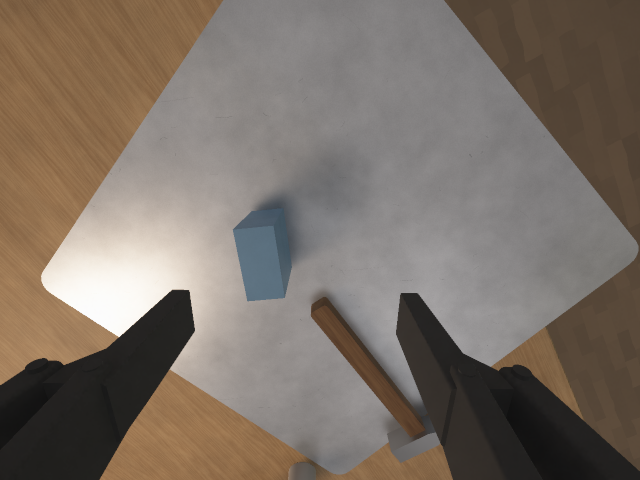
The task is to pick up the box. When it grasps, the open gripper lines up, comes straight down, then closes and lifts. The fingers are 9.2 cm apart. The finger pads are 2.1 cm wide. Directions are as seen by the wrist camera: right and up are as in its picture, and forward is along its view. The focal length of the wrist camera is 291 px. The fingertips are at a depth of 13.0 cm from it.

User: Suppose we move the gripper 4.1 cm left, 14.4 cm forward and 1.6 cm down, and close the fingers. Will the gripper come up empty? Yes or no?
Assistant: Yes
